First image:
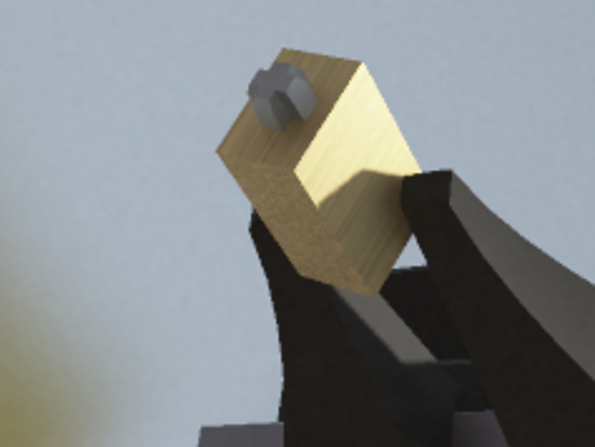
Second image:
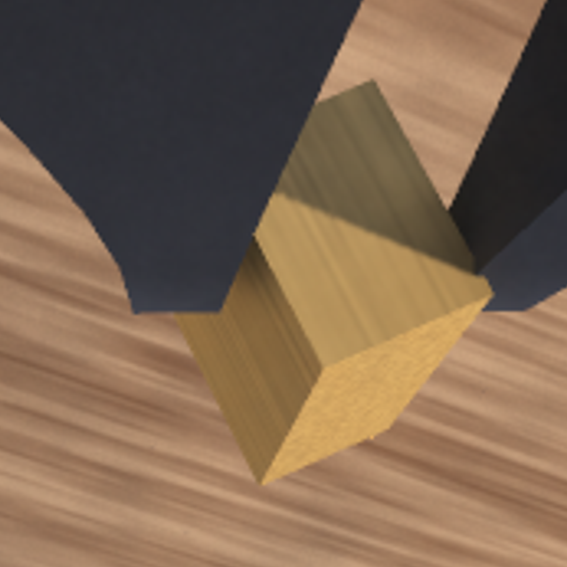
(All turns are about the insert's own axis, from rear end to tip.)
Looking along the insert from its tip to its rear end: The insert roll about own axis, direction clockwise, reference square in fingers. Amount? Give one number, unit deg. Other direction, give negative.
24

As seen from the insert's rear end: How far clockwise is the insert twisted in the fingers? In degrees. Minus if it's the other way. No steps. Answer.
-24
